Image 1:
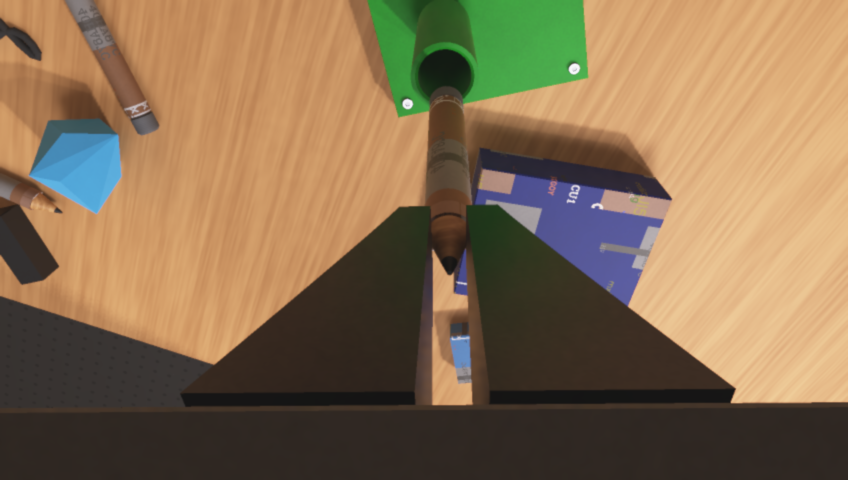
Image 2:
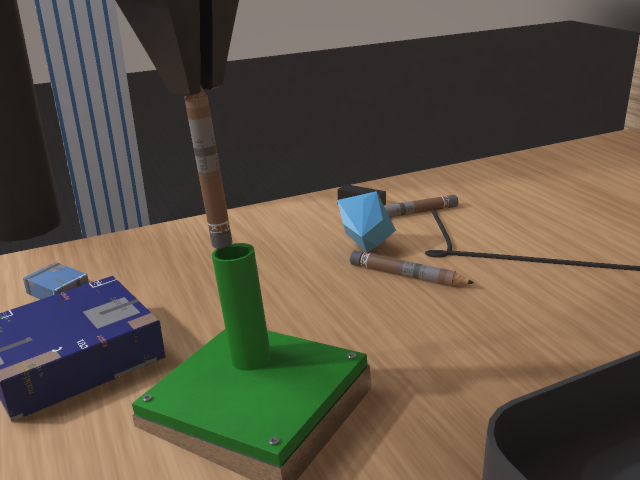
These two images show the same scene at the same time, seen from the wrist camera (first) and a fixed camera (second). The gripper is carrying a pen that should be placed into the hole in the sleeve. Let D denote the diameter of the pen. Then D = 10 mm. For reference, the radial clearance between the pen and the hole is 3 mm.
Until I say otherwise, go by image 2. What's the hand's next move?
Shift the pen 4 mm right and 5 mm towards the camera. Then slide it straight in.
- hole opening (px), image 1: (444, 77)
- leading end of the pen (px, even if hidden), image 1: (446, 101)
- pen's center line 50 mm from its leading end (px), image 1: (447, 179)
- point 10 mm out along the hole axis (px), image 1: (444, 88)
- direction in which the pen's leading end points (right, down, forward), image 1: [0.03, -0.56, 0.83]
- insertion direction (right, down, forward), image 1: [0.03, -0.56, 0.83]
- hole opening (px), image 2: (232, 251)
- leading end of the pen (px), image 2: (222, 245)
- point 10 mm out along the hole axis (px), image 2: (229, 232)
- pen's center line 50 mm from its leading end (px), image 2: (204, 145)
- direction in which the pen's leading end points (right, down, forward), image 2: [0.10, 0.91, 0.39]
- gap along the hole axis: 2 mm
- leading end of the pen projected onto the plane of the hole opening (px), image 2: (223, 249)
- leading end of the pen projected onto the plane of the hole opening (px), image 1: (446, 99)
